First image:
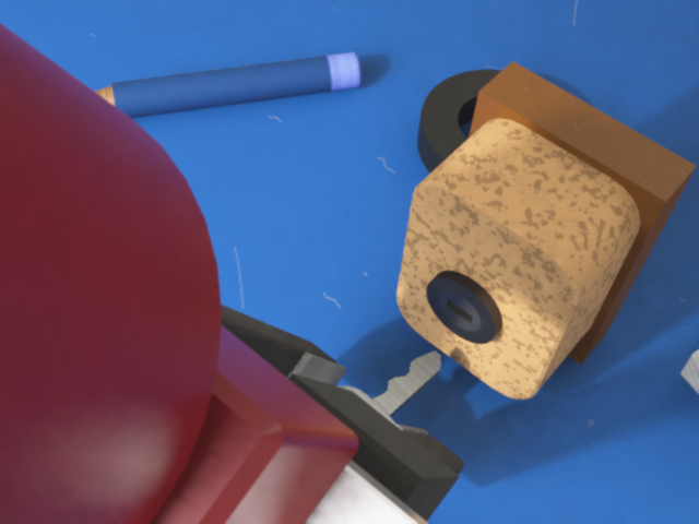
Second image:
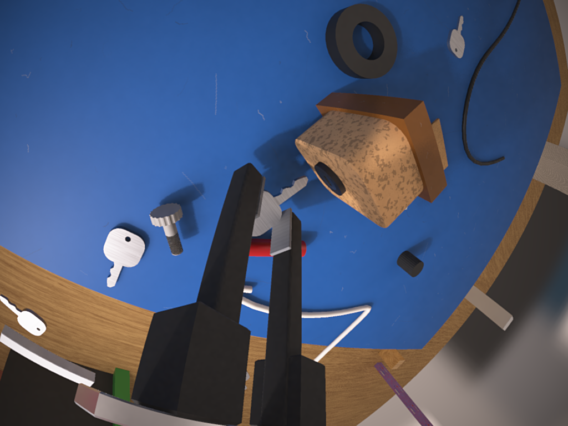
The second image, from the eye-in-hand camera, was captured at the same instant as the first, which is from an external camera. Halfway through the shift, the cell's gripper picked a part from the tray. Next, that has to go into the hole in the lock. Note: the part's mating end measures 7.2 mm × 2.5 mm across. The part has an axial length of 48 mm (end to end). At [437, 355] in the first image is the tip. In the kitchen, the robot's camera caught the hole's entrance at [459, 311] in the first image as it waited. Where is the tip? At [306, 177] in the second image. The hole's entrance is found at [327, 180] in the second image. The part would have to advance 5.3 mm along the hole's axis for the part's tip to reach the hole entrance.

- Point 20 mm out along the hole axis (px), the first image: [412, 362]
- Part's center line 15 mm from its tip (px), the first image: [398, 390]
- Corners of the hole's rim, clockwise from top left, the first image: [448, 299], [473, 317], [471, 323], [446, 306]
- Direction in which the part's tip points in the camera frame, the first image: [0.72, -0.56, 0.41]
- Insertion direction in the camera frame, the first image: [0.65, -0.60, 0.47]
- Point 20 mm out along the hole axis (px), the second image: [300, 205]
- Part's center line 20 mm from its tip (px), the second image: [279, 197]
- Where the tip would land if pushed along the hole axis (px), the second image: [313, 171]
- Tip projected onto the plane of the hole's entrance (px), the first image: [449, 342]
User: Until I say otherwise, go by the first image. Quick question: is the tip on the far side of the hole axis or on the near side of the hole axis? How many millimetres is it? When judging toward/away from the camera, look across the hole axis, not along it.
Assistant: 16.1 mm to the far side
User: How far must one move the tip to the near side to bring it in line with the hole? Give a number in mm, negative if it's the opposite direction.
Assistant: 16.1
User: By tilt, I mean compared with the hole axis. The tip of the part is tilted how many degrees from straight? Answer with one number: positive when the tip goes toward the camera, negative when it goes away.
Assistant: +3°
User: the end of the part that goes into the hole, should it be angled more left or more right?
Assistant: left
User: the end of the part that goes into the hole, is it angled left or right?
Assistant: right
